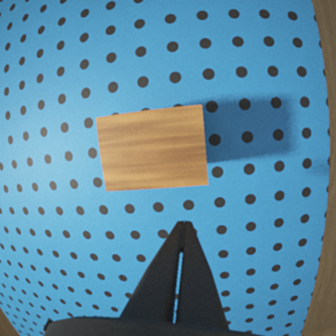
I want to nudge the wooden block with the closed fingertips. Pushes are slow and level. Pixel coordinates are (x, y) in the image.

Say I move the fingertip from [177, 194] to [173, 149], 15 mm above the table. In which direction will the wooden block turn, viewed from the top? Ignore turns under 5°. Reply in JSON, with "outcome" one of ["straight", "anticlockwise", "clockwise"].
{"outcome": "anticlockwise"}
